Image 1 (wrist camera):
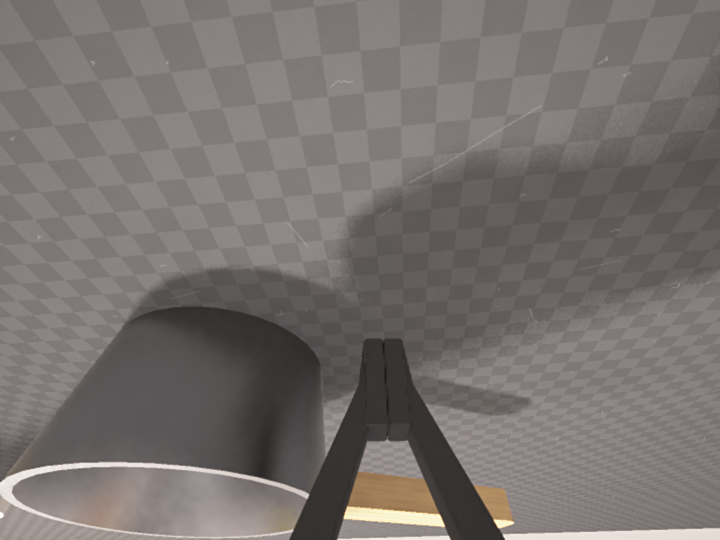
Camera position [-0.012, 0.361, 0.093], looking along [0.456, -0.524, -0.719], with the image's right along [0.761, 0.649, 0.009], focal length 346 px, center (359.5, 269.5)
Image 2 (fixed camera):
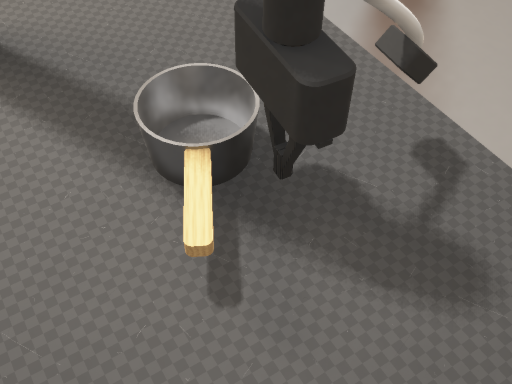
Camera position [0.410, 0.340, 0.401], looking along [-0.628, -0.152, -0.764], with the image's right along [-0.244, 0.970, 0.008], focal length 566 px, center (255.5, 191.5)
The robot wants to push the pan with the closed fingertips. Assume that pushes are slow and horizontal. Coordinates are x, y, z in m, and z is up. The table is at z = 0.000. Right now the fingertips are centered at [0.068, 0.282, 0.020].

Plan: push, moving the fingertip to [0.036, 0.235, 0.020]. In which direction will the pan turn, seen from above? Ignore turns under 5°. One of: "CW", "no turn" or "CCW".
CCW
